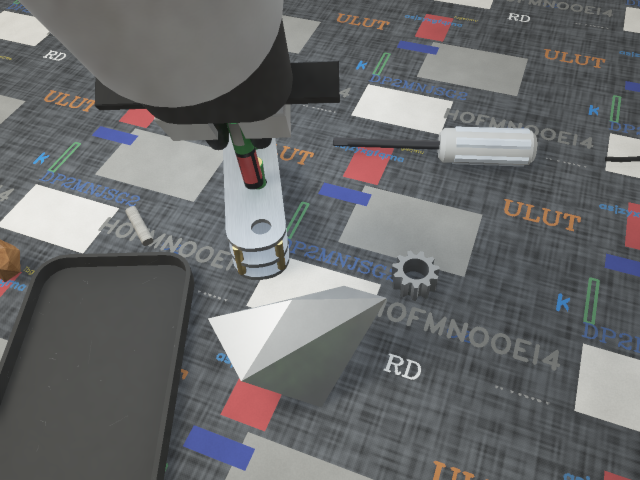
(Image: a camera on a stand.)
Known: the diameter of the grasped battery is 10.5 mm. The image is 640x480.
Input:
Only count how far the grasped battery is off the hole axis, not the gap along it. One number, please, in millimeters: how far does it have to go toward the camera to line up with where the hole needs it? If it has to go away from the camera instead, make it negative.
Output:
+2.9 mm
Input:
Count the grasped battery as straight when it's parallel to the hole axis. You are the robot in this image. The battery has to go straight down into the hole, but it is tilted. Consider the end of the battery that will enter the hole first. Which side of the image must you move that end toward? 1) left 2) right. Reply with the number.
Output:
1
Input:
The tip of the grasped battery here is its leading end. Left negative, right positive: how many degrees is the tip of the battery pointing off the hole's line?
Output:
4°
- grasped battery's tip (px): [254, 183]
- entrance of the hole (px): [261, 226]
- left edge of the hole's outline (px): [250, 228]
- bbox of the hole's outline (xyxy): [250, 218, 271, 234]
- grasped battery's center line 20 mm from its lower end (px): [246, 154]
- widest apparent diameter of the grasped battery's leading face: 19 px
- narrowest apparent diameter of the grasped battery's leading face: 12 px
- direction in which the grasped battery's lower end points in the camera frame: [0.12, 0.66, 0.74]
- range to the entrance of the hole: 34.6 cm
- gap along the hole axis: 32.2 mm
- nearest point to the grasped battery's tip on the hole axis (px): [254, 187]
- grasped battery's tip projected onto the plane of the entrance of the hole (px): [260, 222]
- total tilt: 5 degrees
